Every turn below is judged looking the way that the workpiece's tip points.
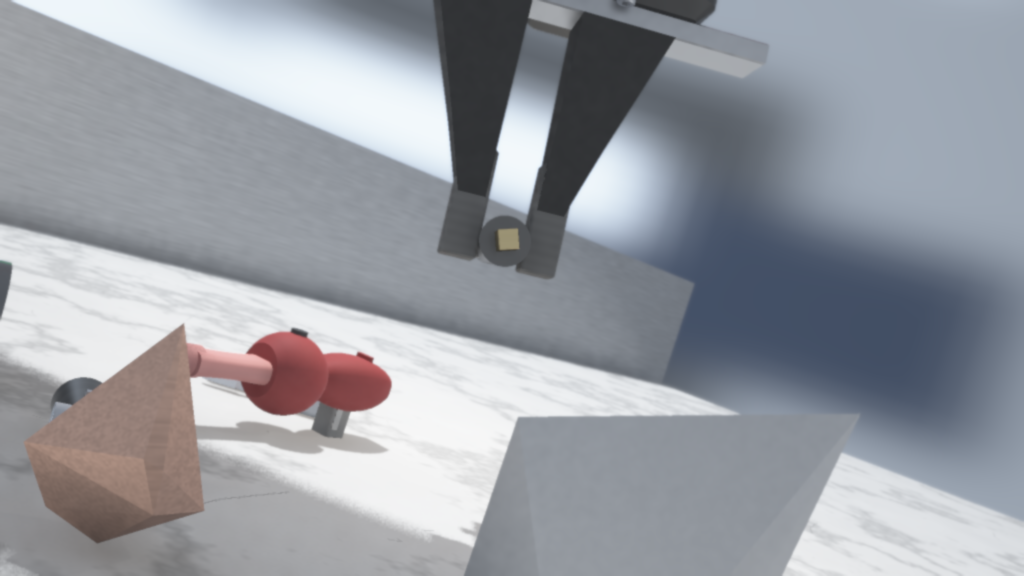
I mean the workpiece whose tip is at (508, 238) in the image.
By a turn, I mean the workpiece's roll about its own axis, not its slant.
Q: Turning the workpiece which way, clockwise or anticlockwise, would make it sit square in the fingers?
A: Anticlockwise

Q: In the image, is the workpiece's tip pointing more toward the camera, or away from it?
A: Toward

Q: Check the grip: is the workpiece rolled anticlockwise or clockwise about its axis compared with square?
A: Clockwise
